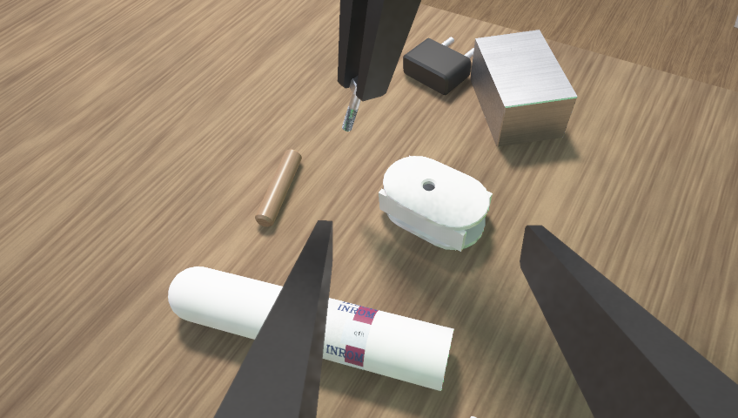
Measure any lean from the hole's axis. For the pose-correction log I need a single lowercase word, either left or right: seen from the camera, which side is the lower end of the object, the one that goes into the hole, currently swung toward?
left

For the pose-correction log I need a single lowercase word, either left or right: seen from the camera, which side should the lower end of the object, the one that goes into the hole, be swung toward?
right

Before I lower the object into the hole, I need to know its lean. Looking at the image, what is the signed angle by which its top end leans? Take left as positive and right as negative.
-18°

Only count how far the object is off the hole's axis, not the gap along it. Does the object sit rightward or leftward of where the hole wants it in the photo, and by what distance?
Leftward, 39.1 mm

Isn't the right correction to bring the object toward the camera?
Yes
